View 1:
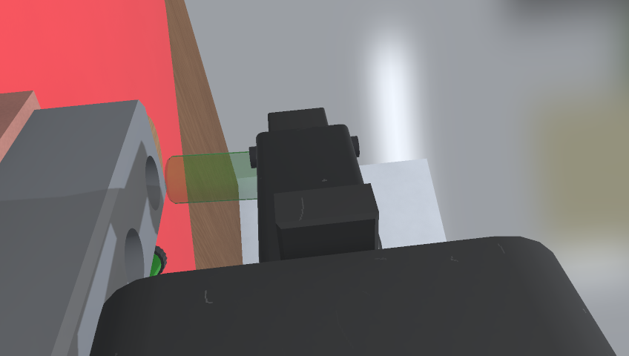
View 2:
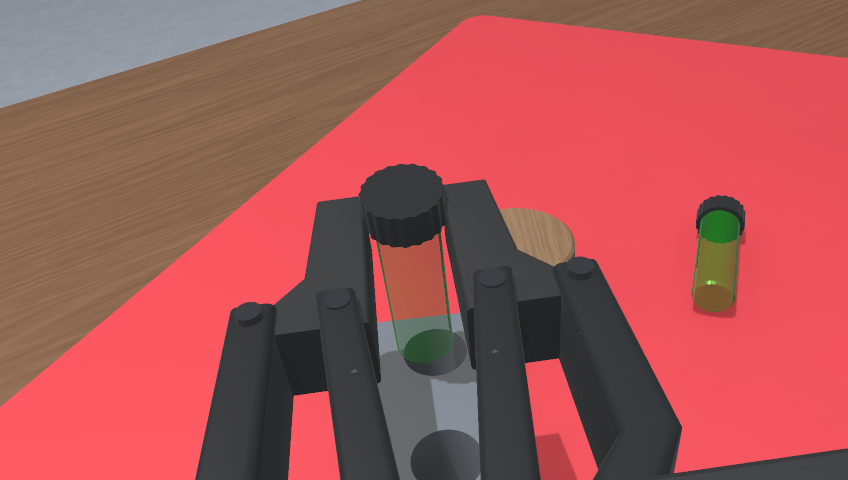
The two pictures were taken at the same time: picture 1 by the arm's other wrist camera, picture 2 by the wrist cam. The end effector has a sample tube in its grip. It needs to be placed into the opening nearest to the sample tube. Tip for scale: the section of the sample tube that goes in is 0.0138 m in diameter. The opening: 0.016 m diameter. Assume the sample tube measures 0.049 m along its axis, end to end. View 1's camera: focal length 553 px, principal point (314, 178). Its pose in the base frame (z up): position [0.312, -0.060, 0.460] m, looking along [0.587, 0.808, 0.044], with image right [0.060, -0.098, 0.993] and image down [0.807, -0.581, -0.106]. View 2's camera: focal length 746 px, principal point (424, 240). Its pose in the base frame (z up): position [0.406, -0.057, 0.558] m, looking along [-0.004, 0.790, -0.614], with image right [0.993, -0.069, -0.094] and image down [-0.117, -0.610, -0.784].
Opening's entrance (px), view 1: (153, 183)
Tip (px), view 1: (171, 179)
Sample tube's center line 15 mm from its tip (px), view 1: (223, 177)
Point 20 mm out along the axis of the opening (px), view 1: (222, 175)
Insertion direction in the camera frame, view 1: [-0.99, 0.11, -0.04]
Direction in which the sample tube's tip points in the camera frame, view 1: [-1.00, 0.06, 0.04]
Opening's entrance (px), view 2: (435, 351)
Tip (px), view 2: (425, 342)
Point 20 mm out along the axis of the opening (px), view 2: (427, 292)
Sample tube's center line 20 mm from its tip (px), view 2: (416, 287)
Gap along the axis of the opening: 6.0 mm
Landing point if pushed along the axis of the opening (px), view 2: (427, 359)
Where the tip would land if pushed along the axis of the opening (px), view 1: (150, 182)
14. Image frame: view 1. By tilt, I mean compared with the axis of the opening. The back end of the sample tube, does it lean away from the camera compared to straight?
No
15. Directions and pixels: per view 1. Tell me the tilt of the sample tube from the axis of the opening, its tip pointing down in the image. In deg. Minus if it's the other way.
-3
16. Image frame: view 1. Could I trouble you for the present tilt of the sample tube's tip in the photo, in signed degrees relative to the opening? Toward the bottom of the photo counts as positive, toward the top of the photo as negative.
-3°
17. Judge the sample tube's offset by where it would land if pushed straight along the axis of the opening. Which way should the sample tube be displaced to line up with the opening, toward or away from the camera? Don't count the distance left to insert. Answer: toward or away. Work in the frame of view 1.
away
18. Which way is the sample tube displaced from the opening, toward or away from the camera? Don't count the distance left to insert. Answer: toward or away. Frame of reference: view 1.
toward
